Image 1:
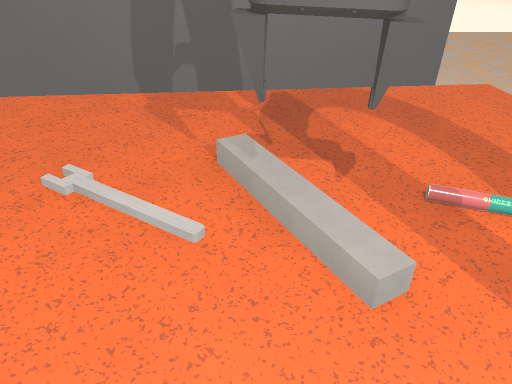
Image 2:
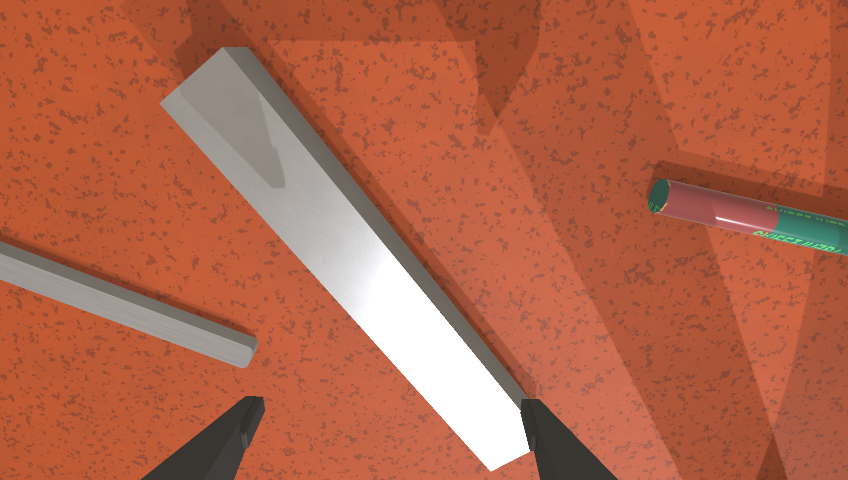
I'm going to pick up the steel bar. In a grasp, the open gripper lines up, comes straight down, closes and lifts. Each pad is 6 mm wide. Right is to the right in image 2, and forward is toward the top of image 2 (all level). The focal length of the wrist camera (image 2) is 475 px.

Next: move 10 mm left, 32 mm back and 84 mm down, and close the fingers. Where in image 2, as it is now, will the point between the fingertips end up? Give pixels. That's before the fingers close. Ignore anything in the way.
(385, 339)

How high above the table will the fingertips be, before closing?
17 mm

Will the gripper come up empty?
Yes.
